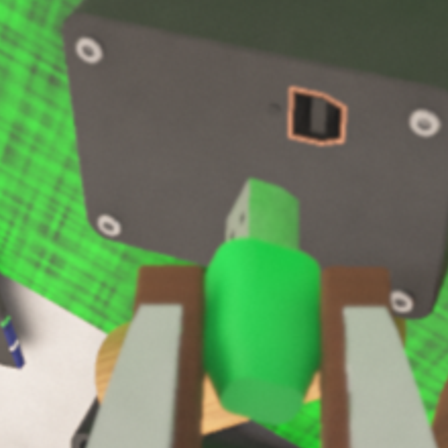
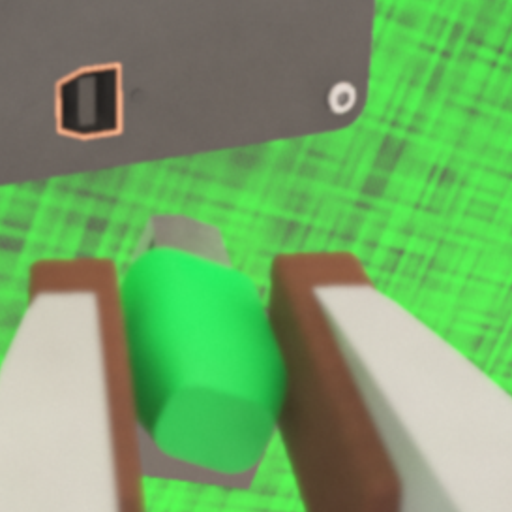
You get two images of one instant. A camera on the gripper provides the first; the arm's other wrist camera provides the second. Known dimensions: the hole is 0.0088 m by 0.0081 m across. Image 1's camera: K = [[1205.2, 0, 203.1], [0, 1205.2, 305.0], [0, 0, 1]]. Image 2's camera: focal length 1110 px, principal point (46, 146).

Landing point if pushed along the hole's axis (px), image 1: (331, 82)
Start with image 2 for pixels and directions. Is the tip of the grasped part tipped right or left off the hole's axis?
Right
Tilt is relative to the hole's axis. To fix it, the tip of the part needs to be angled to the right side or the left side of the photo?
It needs to be angled to the left side.
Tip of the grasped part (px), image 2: (172, 247)
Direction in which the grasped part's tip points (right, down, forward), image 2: [0.00, -0.36, 0.93]
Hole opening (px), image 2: (89, 103)
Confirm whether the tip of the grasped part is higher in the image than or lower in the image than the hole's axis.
Lower
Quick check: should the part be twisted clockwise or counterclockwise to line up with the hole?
counterclockwise
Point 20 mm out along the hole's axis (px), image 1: (272, 201)
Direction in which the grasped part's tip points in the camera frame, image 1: [0.04, -0.73, 0.68]
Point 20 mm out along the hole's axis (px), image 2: (154, 155)
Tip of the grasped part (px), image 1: (263, 206)
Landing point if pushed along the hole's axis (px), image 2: (76, 156)
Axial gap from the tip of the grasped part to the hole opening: 29 mm
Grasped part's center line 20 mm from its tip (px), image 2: (195, 345)
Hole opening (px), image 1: (316, 118)
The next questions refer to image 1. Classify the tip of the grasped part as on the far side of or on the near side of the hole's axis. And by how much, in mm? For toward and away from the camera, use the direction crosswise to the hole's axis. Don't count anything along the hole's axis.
7 mm to the near side
